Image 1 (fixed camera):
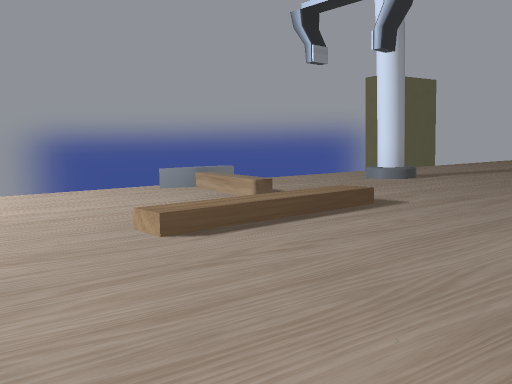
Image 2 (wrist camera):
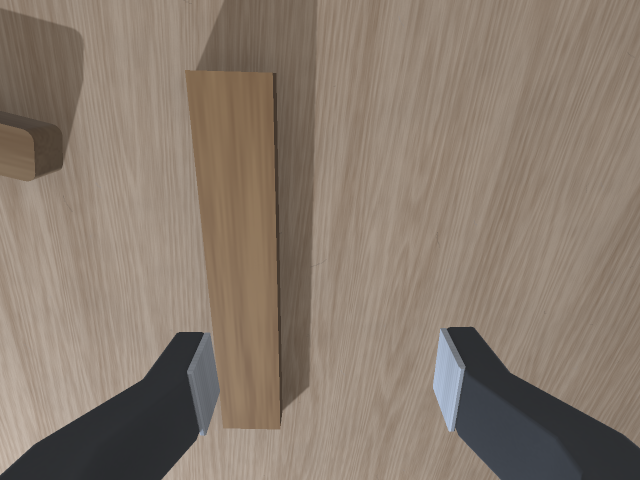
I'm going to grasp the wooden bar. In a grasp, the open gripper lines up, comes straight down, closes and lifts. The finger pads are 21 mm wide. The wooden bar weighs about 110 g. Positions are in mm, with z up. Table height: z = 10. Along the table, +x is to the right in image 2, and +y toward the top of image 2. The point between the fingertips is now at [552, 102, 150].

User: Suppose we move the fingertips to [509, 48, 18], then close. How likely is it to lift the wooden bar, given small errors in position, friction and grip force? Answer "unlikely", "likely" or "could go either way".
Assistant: could go either way

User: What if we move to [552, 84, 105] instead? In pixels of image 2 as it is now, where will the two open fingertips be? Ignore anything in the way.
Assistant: [248, 319] and [399, 317]

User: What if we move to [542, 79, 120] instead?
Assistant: [216, 356] and [380, 353]
